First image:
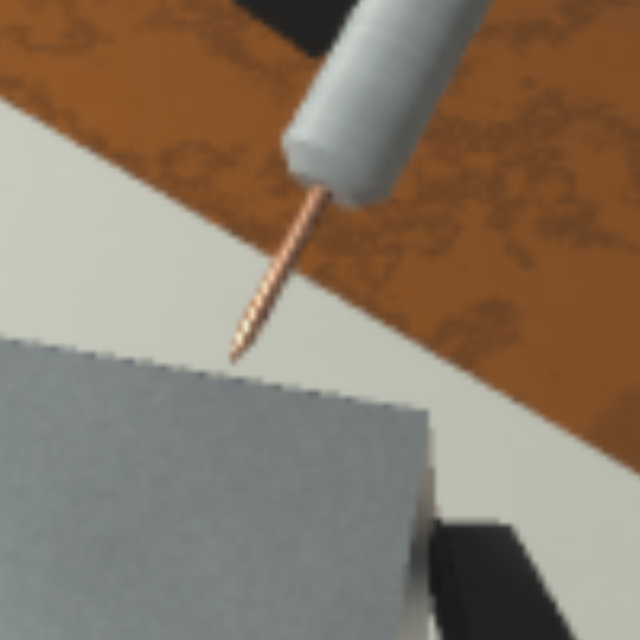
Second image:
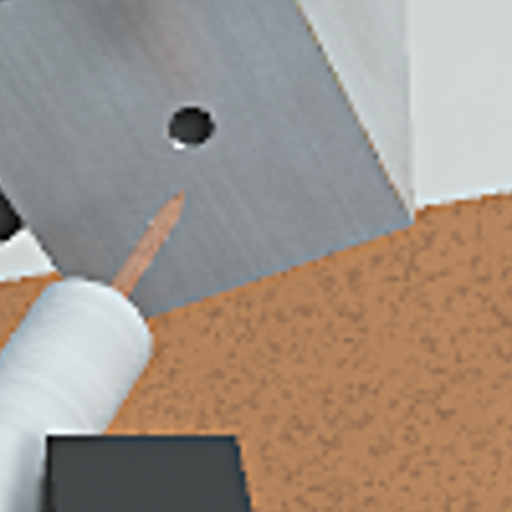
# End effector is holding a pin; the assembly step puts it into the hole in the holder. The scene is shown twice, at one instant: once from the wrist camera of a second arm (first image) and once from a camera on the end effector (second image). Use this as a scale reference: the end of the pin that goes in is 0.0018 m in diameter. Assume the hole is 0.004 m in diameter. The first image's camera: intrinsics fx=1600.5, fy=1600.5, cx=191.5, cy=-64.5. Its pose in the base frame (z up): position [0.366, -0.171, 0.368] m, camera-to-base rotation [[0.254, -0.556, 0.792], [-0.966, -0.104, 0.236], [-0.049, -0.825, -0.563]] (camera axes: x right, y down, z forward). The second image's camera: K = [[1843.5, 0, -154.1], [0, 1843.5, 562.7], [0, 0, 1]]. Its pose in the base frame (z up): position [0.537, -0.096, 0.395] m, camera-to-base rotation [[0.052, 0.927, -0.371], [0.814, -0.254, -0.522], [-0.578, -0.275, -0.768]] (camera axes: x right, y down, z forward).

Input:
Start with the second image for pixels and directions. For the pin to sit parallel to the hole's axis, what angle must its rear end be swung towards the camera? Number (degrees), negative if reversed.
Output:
3

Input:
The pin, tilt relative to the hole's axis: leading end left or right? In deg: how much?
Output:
Right, 20 deg

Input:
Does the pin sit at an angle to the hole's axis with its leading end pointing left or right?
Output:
Right

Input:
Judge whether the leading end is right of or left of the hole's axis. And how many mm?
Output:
Left, 0.2 mm

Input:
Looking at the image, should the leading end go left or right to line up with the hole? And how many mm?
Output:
Right, 0.2 mm
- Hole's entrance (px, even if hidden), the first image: (200, 442)
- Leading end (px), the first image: (230, 363)
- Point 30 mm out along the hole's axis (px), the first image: (272, 106)
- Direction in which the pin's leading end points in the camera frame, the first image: [-0.49, 0.82, -0.31]
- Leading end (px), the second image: (183, 191)
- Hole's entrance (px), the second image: (191, 128)
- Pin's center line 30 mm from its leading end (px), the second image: (28, 427)
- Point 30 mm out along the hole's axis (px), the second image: (170, 363)
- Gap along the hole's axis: 7.0 mm
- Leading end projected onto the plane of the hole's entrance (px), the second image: (188, 141)
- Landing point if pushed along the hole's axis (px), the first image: (212, 448)

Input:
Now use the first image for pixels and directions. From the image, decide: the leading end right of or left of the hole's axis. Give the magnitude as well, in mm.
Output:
Right, 1.1 mm

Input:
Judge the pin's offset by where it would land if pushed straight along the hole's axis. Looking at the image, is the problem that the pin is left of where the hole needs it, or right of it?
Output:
It's right of it.
